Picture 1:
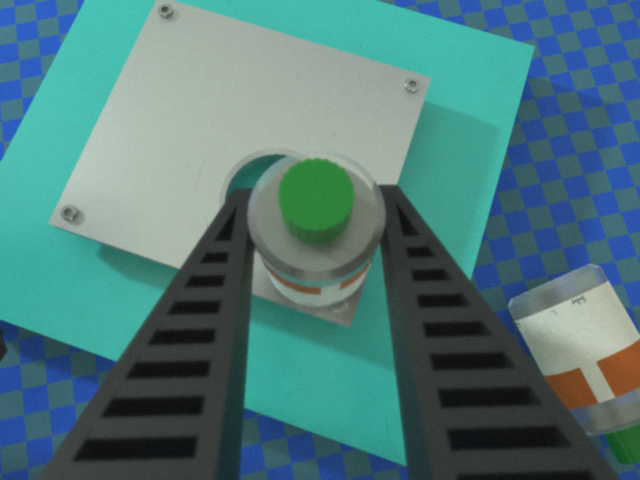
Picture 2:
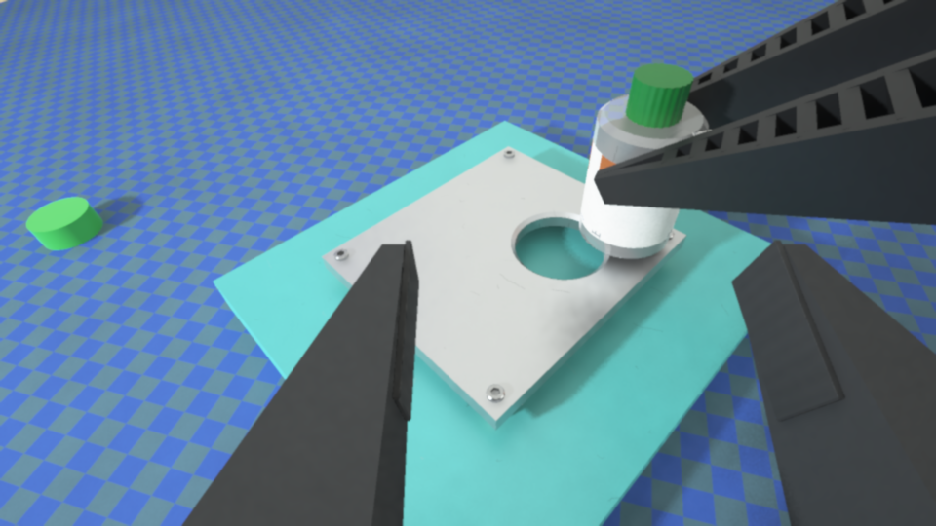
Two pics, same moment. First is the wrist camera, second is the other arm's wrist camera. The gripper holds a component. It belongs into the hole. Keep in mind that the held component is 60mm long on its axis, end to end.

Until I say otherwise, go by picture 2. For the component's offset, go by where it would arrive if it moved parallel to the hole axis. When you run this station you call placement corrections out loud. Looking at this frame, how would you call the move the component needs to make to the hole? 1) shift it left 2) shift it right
1
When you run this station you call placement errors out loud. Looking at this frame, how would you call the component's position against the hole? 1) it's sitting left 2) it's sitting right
2
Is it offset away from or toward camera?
Away
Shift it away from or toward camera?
Toward
